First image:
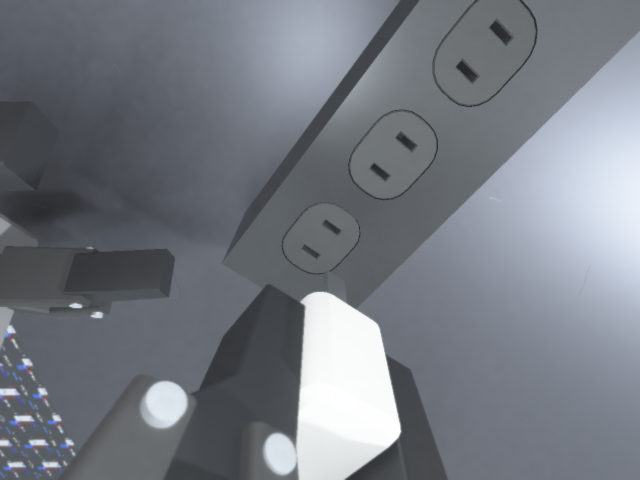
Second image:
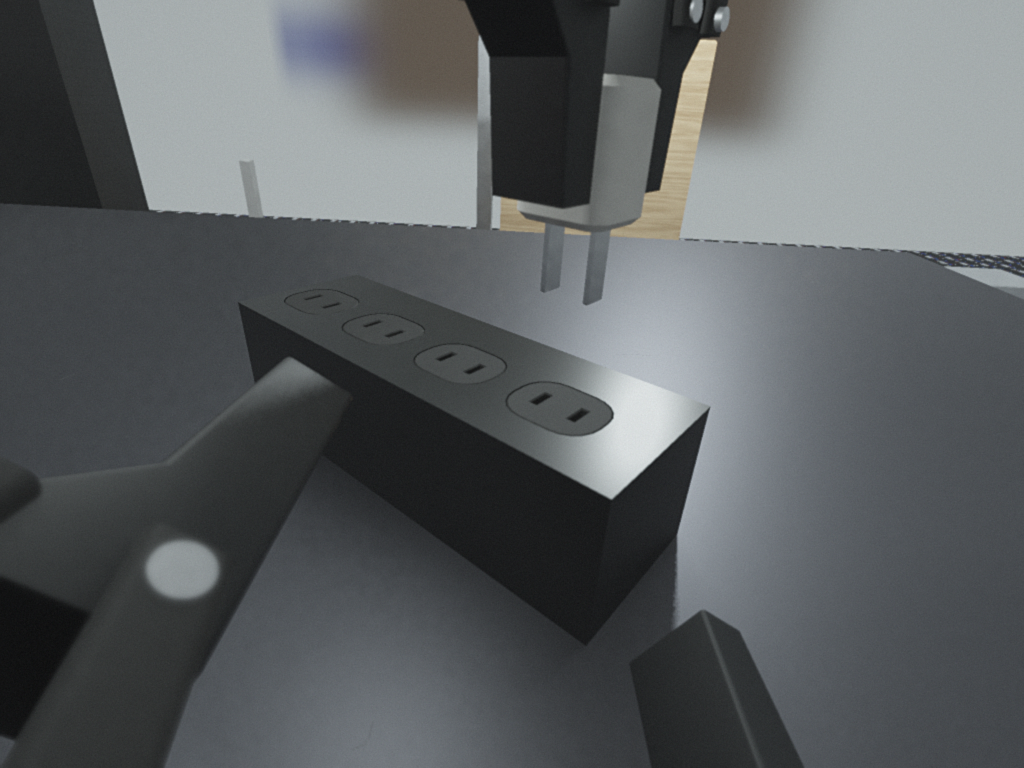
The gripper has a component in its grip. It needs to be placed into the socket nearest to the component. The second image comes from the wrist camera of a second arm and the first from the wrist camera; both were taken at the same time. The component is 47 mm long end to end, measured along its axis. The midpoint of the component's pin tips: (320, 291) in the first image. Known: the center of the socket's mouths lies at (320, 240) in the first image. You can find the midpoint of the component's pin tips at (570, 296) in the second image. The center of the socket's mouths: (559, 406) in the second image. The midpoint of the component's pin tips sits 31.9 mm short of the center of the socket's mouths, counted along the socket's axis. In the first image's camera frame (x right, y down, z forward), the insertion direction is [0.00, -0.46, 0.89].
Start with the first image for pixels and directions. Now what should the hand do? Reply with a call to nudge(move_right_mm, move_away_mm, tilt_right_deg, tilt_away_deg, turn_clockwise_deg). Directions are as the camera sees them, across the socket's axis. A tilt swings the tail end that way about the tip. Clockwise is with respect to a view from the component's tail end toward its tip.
nudge(0.0, 0.0, 0, 0, 0)
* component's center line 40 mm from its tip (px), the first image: (321, 412)
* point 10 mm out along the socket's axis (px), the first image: (320, 253)
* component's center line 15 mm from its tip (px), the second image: (576, 234)
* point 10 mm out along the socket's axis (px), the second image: (562, 374)
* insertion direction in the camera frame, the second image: [-0.05, 0.88, 0.47]
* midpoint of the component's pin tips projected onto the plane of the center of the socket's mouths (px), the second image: (559, 406)
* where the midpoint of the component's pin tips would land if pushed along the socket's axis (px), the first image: (320, 240)
